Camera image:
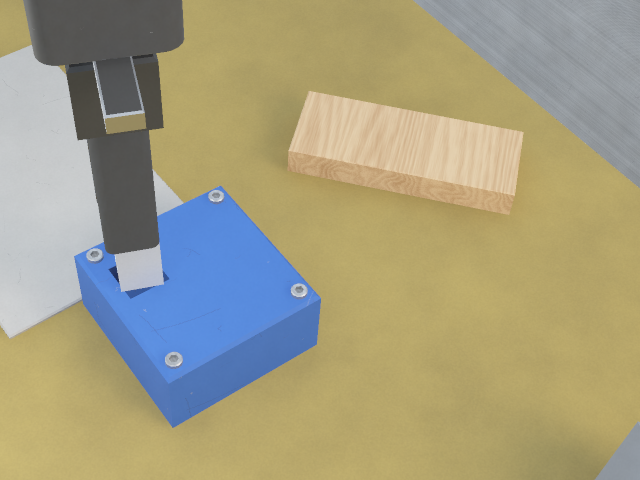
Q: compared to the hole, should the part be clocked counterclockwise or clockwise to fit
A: counterclockwise
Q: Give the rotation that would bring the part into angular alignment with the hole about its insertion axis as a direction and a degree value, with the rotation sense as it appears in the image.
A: anticlockwise 21.5 deg
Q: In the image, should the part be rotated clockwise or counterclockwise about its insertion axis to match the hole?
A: counterclockwise
